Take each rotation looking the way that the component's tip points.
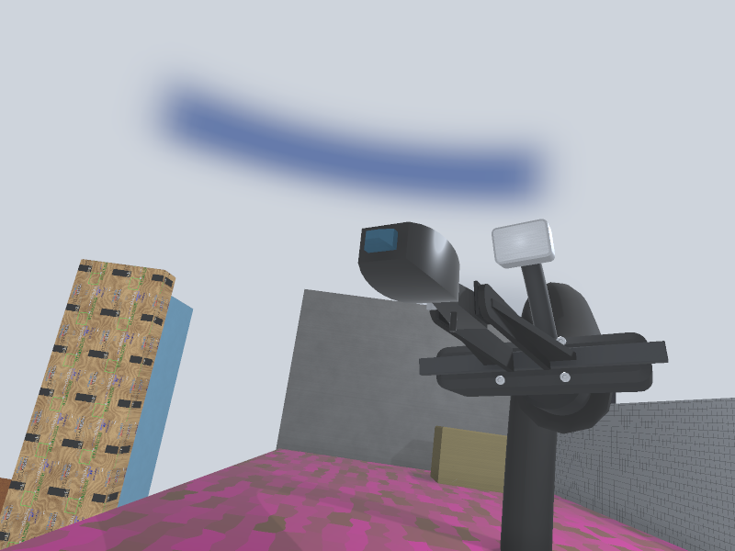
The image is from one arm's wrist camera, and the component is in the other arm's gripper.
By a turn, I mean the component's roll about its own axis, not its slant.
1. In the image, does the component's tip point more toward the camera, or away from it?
Toward
